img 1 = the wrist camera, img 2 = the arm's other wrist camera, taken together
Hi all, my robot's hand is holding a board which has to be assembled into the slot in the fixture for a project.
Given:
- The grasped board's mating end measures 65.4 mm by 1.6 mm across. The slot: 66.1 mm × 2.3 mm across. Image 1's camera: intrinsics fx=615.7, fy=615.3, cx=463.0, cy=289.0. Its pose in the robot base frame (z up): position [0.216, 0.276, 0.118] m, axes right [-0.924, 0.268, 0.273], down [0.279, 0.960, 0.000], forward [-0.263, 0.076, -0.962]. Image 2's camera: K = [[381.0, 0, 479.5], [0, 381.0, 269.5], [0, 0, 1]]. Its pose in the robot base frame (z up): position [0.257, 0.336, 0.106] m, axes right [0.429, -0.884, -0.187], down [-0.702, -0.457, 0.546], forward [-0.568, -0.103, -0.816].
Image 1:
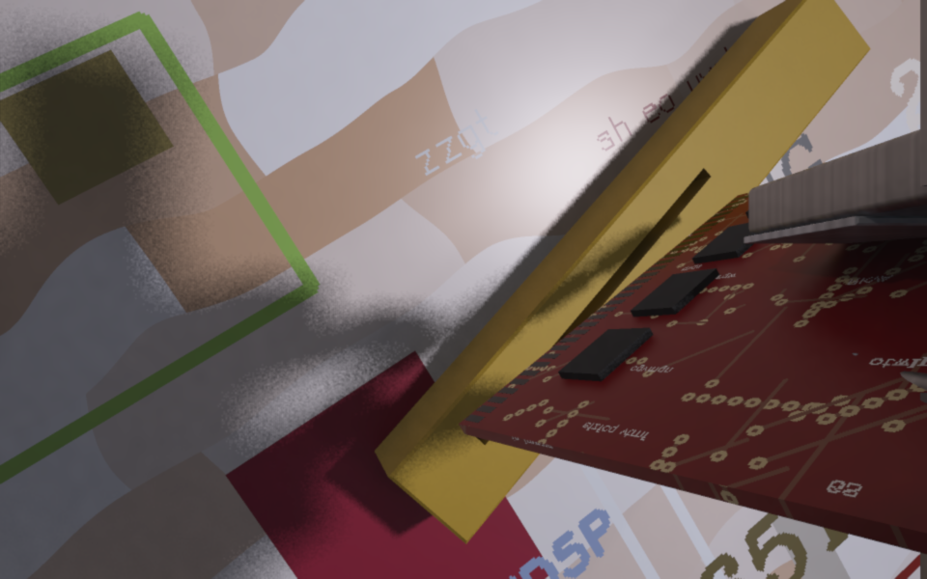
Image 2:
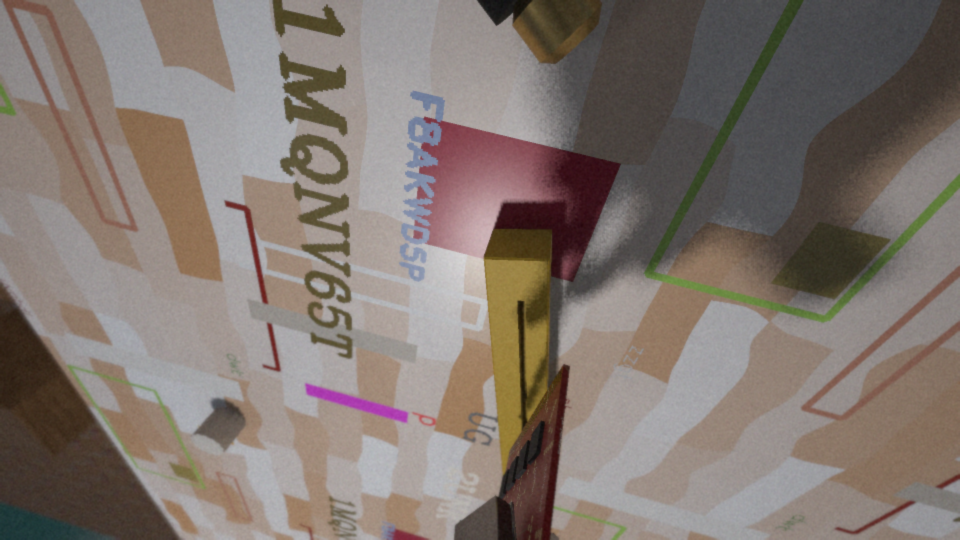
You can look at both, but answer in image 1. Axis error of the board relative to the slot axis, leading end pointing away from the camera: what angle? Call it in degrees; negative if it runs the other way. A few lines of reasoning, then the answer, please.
If it were straight, the board would be seen about 30° from end-on
It's seen about 42° from end-on
Its tail end leans 42 - 30 = 12° away from the camera, so its leading end points towards the camera
Final answer: -12
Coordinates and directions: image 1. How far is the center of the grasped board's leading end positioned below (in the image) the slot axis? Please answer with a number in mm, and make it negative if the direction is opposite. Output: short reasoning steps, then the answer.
Leading end at (621, 296), slot at (600, 299)
Gap along the axis ≈ 17.2 mm
Pushed straight in, it lands at (571, 295)
Its miss has a component of 3.0 px up in the image
Scale that way ≈ 5.59 px/mm
Offset = 3.0 / 5.59 = 0.5 mm
Final answer: -0.5
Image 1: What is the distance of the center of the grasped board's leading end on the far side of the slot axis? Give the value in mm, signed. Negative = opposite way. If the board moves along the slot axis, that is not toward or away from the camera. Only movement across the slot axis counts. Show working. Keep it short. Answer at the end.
Image 1: leading end at (621, 296), slot at (600, 299)
Image 2: leading end at (533, 416), slot at (523, 378)
Let g be the gap along the axis, d the offset away from image 1's camera, and s the offset downward in image 1
s ≈ -0.5 mm
In image 1 it looks 3.1 mm out along the axis: 0.48 g + 0.88 d = 3.1
In image 2 it looks 10.5 mm out along the axis: 0.76 g + 0.48 d - 0.44 s = 10.5
Solving: g = 17.2 mm, d = -5.9 mm
Final answer: -5.9
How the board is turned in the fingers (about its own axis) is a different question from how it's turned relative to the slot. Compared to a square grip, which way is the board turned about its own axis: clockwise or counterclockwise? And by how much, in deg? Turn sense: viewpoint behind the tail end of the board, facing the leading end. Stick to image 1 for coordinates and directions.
31° counterclockwise
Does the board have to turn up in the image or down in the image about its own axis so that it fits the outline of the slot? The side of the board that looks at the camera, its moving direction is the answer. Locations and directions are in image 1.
Down
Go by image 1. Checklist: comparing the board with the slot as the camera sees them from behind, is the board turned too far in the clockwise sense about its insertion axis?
Yes
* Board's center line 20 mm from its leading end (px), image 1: (734, 284)
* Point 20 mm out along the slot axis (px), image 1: (665, 301)
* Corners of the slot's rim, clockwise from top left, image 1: (702, 169), (709, 178), (487, 442), (477, 434)
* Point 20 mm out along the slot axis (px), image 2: (516, 430)
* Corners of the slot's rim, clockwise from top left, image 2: (517, 302), (525, 302), (527, 436), (521, 435)
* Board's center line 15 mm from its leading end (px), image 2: (524, 470)
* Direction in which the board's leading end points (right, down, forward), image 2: [0.26, -0.70, 0.67]
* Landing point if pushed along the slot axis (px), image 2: (537, 372)
